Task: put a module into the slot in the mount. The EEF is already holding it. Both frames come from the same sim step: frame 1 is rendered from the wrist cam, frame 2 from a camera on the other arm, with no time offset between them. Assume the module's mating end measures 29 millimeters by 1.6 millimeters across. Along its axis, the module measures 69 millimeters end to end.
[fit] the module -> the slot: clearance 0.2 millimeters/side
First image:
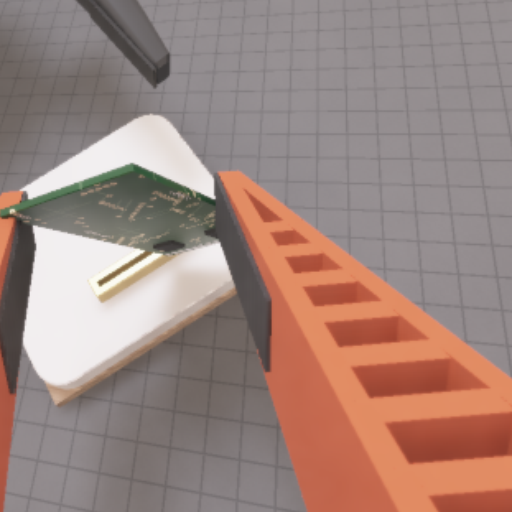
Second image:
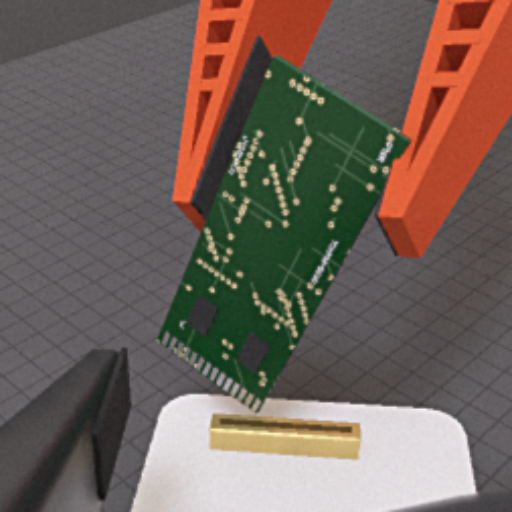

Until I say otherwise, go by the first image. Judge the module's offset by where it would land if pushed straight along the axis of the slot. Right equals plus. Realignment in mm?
-20 mm

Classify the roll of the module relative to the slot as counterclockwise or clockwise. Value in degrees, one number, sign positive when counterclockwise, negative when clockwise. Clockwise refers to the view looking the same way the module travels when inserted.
-25

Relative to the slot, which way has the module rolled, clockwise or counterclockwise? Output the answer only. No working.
clockwise

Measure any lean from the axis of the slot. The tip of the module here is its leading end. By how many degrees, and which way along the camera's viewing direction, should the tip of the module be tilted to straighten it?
5° toward the camera

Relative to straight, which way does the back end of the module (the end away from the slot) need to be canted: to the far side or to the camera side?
Far side

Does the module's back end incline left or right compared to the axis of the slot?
left

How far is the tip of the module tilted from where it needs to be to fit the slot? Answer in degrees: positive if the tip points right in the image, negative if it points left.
+22°

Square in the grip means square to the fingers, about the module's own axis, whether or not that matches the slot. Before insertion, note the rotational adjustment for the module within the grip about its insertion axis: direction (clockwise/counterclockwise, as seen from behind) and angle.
Clockwise, 4°

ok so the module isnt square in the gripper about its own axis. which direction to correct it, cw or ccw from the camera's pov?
cw

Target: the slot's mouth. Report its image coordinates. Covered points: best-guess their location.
[142, 256]

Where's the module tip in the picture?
[217, 240]

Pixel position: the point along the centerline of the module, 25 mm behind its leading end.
[174, 227]

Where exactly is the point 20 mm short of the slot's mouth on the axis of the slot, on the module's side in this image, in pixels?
[128, 230]

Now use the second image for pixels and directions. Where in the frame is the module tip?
[207, 375]

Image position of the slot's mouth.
[285, 425]

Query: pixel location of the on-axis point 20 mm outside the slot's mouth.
[287, 351]

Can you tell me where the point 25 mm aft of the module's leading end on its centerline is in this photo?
[248, 291]

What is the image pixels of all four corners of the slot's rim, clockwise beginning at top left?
[219, 418], [351, 427], [351, 433], [218, 424]

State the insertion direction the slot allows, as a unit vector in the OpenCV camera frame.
[0.01, 0.79, 0.62]

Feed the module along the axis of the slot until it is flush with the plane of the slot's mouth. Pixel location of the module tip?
[207, 393]

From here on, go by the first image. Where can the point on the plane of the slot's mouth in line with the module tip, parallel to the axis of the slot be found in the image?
[218, 247]

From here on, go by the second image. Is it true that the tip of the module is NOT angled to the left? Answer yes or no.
no

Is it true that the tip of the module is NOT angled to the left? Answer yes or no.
no
